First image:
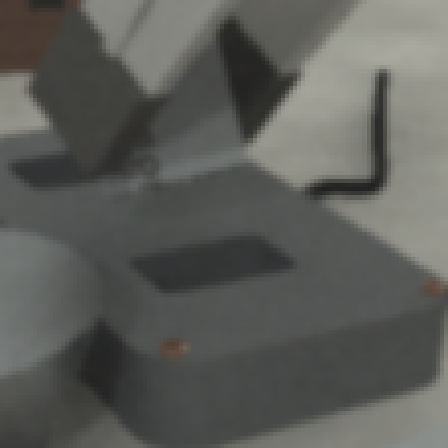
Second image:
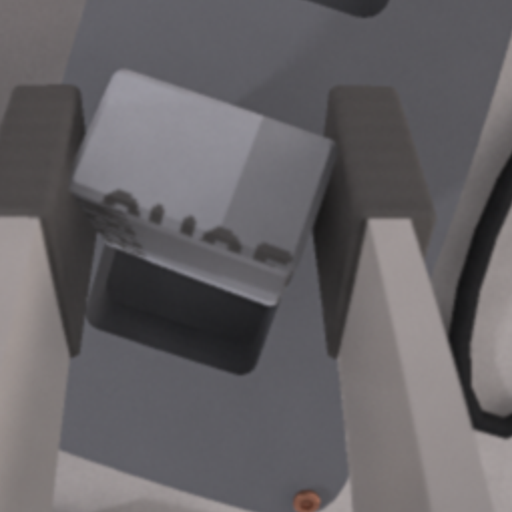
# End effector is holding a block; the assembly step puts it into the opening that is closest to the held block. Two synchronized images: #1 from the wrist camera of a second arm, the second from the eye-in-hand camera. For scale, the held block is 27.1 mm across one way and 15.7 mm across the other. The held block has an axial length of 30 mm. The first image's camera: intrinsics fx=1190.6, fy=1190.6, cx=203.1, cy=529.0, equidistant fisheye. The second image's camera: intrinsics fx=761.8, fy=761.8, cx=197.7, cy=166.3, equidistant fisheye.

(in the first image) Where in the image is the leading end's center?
(178, 184)

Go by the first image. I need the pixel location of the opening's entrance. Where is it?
(213, 262)

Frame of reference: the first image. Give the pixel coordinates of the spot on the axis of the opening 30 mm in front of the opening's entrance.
(216, 118)

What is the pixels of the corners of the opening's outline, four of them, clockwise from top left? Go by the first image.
(123, 259), (254, 233), (303, 266), (166, 296)

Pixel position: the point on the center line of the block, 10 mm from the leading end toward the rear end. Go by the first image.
(165, 137)

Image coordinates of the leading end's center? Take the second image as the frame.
(207, 227)

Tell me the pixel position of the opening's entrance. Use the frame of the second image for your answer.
(182, 302)

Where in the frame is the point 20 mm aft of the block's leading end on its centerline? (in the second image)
(204, 189)

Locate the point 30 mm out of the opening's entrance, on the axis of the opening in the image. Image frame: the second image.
(157, 368)

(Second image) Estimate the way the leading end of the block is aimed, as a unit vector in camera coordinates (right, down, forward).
[0.03, 0.31, 0.95]

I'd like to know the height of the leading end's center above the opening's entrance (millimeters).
11 mm

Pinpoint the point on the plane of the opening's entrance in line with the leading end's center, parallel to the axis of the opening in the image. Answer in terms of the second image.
(212, 213)

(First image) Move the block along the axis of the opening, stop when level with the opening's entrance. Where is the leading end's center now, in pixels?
(177, 234)

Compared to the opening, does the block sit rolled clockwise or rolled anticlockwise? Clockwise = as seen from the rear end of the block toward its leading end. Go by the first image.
Clockwise

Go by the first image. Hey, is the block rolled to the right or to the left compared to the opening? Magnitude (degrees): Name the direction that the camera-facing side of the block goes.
Left, 2.2 degrees

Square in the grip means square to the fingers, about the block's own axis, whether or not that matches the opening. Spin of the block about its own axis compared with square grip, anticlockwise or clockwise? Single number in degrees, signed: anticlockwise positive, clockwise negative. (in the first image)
-20.7

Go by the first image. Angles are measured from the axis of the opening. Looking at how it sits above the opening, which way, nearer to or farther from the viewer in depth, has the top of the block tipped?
Away from the viewer

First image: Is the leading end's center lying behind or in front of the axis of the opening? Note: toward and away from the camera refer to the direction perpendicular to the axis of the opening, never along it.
Behind

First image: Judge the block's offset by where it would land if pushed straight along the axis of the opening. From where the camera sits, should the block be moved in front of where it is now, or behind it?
in front

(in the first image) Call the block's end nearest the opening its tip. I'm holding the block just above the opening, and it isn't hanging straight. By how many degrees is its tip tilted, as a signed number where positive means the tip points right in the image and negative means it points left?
15.2°

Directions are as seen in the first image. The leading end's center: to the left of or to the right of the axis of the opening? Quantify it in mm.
Left, 7 mm

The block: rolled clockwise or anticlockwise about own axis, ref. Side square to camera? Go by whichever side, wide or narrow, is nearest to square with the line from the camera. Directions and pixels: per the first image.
Anticlockwise

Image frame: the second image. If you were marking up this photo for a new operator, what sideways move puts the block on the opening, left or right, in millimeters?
Left, 5 mm

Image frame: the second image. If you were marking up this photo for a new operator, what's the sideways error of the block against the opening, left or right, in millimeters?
Right, 5 mm
